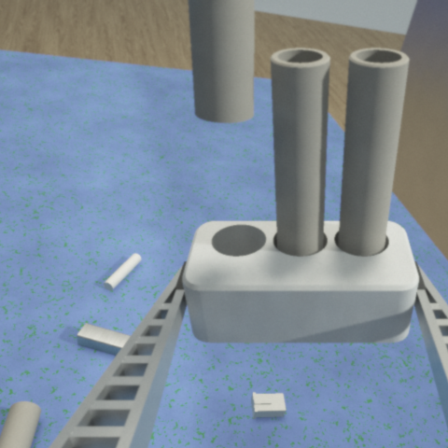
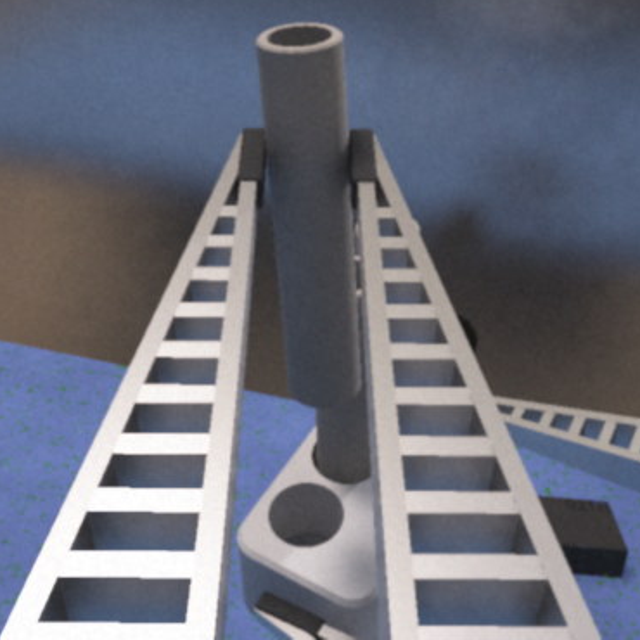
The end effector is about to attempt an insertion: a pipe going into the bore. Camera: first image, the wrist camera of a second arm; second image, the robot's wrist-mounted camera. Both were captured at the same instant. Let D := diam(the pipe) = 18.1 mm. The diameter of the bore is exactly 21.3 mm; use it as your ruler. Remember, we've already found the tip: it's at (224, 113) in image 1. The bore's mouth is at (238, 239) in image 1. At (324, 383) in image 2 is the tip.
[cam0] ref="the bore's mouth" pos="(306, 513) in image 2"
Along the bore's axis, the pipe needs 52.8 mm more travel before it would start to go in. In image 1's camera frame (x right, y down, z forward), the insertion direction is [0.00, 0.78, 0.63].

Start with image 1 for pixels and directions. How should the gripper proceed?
Swing the pipe's tail end 4° left and 4° towards the camera, pivoting on its tip. Shift the pipe 6.6 mm away from the camera. Then push it straight in.
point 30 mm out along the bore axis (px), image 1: (232, 169)
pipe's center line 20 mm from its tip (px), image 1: (222, 44)
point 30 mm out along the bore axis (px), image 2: (303, 438)
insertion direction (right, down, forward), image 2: [0.02, 0.86, 0.50]
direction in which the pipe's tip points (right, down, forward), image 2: [0.06, 0.91, 0.42]
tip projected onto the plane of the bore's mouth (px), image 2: (327, 523)
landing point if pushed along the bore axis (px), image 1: (237, 250)
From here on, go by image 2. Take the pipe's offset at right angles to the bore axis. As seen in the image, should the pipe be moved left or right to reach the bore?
Left
